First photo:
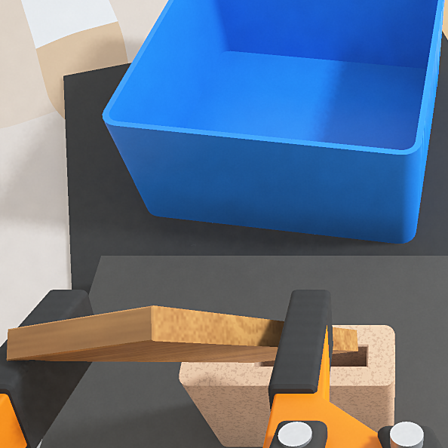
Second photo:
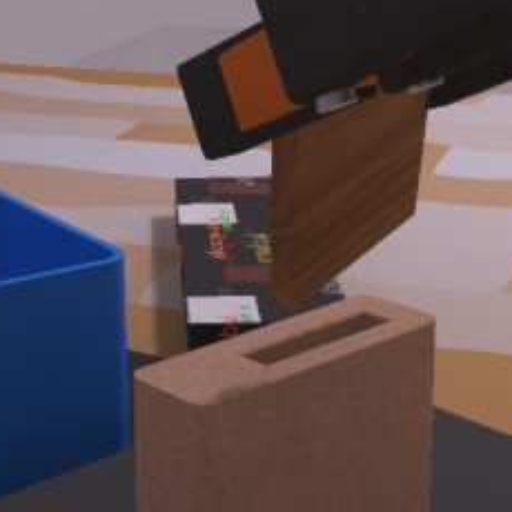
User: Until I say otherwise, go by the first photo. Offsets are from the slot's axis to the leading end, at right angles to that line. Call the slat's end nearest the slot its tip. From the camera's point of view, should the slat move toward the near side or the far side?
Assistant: Toward the far side.
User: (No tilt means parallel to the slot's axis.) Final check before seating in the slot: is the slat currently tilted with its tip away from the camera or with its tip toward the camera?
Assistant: It is tilted with its tip 18° away from the camera.
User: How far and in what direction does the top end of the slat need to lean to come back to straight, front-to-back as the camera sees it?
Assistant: 18° away from the camera
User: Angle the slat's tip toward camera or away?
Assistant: toward
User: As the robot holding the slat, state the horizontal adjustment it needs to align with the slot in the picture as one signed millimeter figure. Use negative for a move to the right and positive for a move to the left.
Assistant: -1 mm
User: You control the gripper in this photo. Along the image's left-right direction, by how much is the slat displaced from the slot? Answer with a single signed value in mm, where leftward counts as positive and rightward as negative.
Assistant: +1 mm
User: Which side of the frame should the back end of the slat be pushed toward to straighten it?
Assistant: Right
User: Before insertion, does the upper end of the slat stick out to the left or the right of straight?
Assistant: left
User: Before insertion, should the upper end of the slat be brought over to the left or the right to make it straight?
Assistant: right
